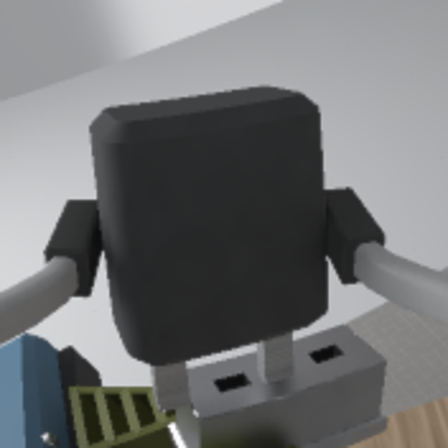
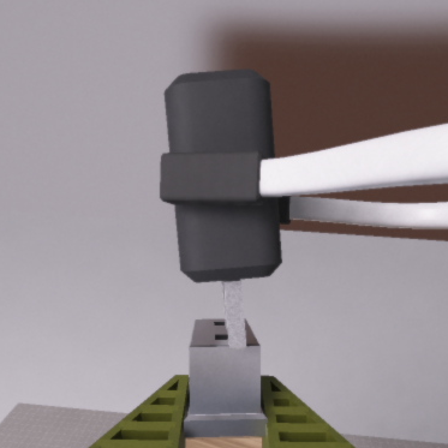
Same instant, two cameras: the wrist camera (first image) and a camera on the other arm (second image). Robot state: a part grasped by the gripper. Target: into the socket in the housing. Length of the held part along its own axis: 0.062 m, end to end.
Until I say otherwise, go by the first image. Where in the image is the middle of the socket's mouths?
[280, 368]
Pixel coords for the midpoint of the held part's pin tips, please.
[225, 392]
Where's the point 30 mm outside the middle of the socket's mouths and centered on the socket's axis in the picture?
[282, 252]
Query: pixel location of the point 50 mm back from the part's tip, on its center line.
[207, 168]
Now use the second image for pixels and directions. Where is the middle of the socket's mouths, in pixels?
[222, 329]
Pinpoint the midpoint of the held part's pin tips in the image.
[234, 336]
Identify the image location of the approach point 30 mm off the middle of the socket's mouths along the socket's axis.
[221, 228]
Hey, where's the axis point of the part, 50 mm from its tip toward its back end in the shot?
[219, 145]
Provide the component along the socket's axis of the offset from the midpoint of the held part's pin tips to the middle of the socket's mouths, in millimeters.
0.5 mm
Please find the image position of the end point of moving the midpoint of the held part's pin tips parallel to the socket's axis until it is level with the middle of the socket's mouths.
[234, 338]
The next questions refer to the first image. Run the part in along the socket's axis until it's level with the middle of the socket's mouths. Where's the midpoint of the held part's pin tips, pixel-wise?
[225, 393]
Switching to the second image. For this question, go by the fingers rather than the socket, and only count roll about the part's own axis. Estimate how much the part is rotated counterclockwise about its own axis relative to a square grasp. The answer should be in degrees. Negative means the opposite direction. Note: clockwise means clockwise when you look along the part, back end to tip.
17
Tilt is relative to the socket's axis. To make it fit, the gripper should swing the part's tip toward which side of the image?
Left
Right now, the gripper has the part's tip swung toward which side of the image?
Right
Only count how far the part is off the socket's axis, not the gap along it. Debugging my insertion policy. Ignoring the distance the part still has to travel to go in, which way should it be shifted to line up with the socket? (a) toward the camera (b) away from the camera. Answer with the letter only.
b
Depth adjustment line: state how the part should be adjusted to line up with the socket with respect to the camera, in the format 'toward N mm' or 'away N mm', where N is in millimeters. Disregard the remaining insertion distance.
away 13.4 mm
